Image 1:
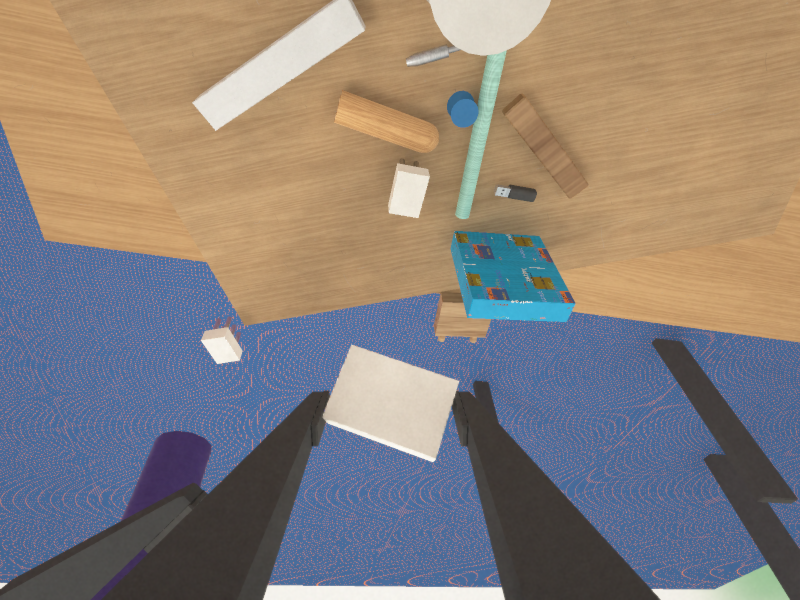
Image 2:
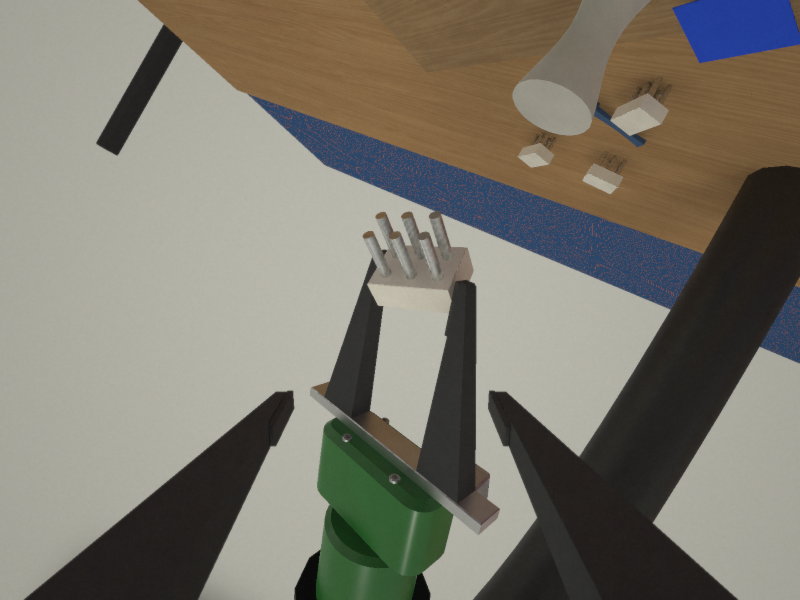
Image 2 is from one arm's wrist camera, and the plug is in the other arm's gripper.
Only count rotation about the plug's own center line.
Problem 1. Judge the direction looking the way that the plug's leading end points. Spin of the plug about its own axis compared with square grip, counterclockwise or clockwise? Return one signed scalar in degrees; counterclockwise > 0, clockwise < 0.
-19
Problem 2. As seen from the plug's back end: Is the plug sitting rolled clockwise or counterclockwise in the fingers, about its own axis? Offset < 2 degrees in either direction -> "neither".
Clockwise
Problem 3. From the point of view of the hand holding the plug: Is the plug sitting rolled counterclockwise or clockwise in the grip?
Clockwise
